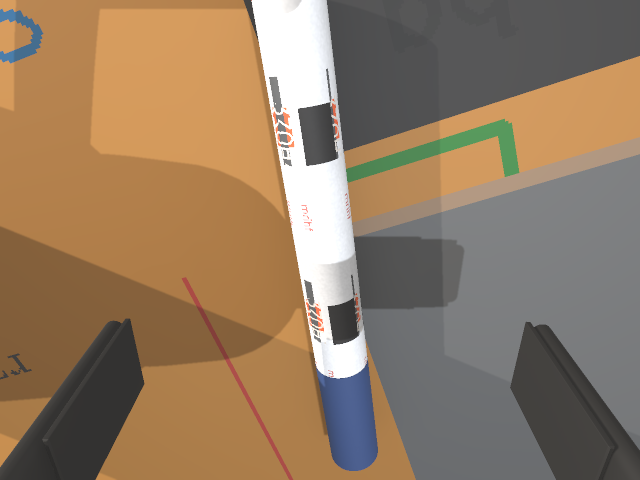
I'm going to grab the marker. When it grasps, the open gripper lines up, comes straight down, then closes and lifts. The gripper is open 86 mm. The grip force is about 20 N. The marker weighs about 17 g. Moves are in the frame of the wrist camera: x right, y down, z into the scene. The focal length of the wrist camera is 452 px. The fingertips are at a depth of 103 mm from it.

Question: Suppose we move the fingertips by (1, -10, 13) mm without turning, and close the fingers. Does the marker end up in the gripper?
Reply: No.
